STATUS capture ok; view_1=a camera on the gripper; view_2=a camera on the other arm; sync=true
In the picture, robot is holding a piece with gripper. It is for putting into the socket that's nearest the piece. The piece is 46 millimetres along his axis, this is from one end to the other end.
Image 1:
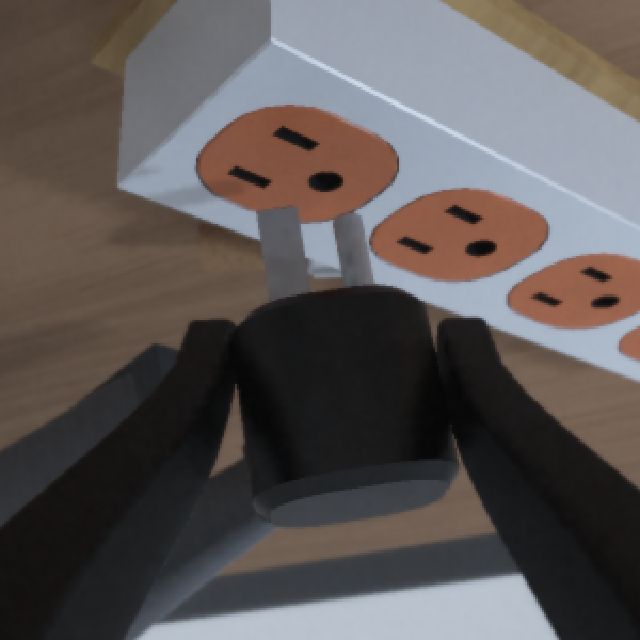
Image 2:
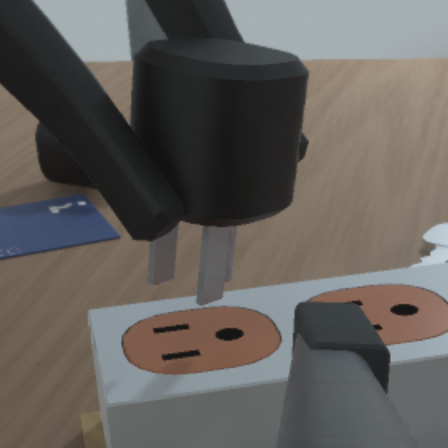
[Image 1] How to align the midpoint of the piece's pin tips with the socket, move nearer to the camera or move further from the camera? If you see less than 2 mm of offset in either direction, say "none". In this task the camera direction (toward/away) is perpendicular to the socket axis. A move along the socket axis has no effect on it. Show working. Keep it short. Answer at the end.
Image 1: tip at [310, 223], socket at [297, 169]
Image 2: tip at [201, 286], socket at [201, 338]
Let g be the gap along the axis, d the offset away from image 1's camera, and s the offset to the right in image 1
s ≈ 1.8 mm
In image 1 it looks 8.5 mm out along the axis: 0.81 g + 0.58 d = 8.5
In image 2 it looks 10.3 mm out along the axis: 0.9 g - 0.3 d + 0.32 s = 10.3
Solving: g = 10.7 mm, d = -0.3 mm
Answer: none
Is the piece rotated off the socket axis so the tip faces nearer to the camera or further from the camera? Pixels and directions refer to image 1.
Nearer
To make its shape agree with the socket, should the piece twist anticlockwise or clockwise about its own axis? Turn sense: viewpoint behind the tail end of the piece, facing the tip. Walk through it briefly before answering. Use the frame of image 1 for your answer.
Across its tip, its midline runs from [259, 230] to [361, 215]
Matched to the socket, that would run from [269, 213] to [349, 232]
So it's rolled about 39° anticlockwise
Answer: Clockwise
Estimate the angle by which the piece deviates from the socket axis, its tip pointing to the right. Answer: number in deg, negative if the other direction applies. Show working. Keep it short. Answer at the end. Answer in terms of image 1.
Tip at [310, 223]
30 mm back along its center line: [341, 401]
If it were straight, that would be at [316, 397]
The difference has a component of 24.9 px to the right
At about 6.8 px/mm, that's 24.9 / 6.8 = 3.7 mm
Its tail end leans asin(3.7 / 30) = 7° that way, so its tip points to the left
Answer: -7
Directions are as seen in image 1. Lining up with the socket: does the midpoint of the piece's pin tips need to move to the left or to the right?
Left
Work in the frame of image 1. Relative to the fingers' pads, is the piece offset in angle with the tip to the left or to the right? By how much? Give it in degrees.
Left, 9°
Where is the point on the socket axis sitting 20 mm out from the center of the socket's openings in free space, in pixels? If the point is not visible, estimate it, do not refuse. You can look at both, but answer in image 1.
[300, 275]
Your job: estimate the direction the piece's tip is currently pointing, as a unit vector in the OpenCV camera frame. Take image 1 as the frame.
[-0.16, -0.92, 0.36]
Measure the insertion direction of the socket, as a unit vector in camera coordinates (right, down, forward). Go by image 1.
[-0.03, -0.89, 0.46]
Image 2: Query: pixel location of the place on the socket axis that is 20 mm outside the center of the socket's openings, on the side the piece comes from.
[193, 245]
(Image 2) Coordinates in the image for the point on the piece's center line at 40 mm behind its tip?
[220, 82]
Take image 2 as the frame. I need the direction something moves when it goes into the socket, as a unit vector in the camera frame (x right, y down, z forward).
[0.05, 0.89, 0.46]
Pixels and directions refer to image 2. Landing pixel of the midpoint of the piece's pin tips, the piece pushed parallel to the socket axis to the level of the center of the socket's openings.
[205, 334]
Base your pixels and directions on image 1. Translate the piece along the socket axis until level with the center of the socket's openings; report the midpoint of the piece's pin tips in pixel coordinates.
[308, 167]
